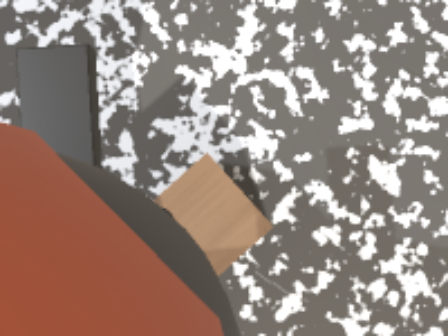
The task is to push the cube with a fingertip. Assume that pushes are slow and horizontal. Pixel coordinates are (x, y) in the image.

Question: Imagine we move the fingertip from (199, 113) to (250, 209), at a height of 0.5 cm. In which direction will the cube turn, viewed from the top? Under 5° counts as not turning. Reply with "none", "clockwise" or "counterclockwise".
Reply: clockwise
